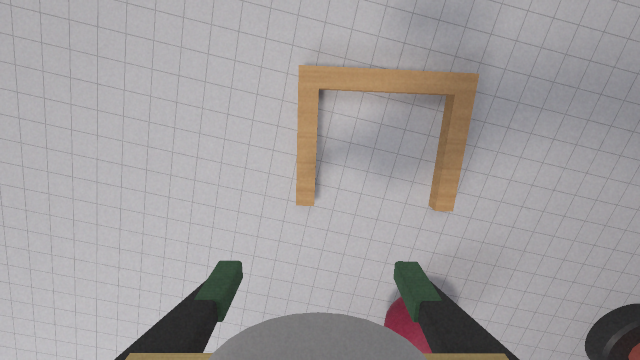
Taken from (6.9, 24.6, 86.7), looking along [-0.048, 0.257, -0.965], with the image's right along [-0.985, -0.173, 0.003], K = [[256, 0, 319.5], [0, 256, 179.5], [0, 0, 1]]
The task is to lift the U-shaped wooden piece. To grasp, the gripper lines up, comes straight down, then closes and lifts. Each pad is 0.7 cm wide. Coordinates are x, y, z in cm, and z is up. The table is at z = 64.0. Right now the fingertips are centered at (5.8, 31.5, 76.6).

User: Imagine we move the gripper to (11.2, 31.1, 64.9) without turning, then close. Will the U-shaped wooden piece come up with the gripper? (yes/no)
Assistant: no
